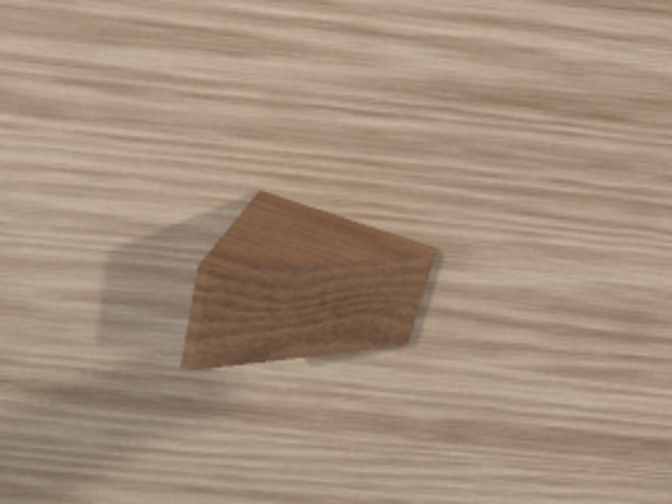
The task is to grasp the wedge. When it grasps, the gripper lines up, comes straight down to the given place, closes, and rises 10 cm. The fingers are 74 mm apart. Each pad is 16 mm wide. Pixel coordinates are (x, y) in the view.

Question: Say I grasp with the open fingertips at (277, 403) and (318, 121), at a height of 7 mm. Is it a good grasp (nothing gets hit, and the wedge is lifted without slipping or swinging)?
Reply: Yes.
